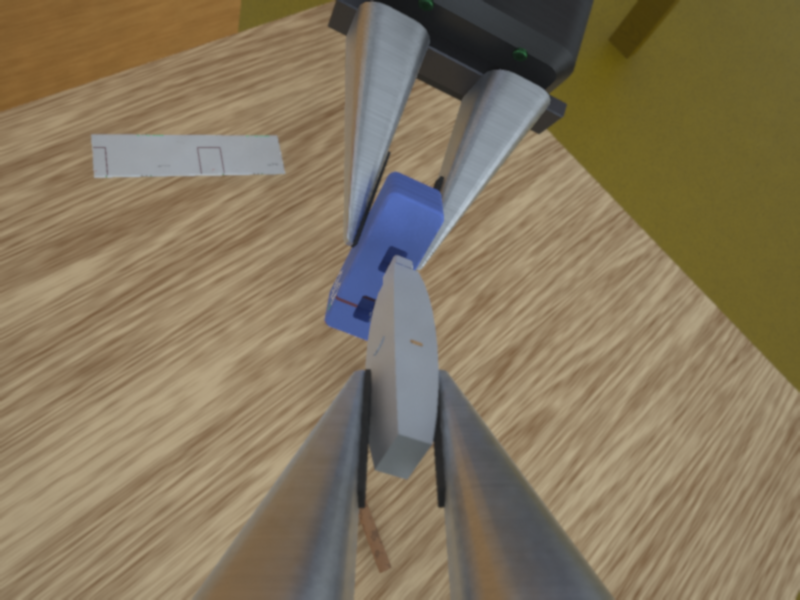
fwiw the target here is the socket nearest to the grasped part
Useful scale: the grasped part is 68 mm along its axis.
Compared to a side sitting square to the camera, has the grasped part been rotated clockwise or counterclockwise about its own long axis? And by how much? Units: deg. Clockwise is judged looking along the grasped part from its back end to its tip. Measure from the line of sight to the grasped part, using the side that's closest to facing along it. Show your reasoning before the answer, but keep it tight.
Across its tip, its midline runs from (388, 266) to (406, 273)
Square to the camera, that would run from (388, 270) to (407, 269)
So it's rolled about 26° clockwise
Final answer: clockwise, 26 degrees
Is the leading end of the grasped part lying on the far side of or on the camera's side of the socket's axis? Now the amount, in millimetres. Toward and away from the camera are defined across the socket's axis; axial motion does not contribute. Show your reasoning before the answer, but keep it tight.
Tip at (397, 269), socket at (392, 261)
Gap along the axis ≈ 7.1 mm
Pushed straight in, it lands at (397, 257)
Its miss has a component of 4.2 px towards the camera
Scale that way ≈ 2.95 px/mm
Offset = 4.2 / 2.95 = 1.4 mm
Final answer: camera's side, 1.4 mm
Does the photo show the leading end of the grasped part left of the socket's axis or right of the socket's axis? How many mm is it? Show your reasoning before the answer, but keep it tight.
Tip at (397, 269), socket at (392, 261)
Gap along the axis ≈ 7.1 mm
Pushed straight in, it lands at (397, 257)
Its miss has a component of 5.2 px right
Scale that way ≈ 3.39 px/mm
Offset = 5.2 / 3.39 = 1.5 mm
Final answer: right, 1.5 mm
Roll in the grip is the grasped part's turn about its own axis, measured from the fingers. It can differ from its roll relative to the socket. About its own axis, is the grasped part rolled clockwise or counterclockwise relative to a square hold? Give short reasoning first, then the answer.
Across its tip, its midline runs from (388, 266) to (406, 273)
Square in the fingers, that would run from (388, 269) to (407, 269)
So it's rolled about 25° clockwise
Final answer: clockwise
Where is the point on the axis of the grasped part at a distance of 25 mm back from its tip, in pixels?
(399, 322)
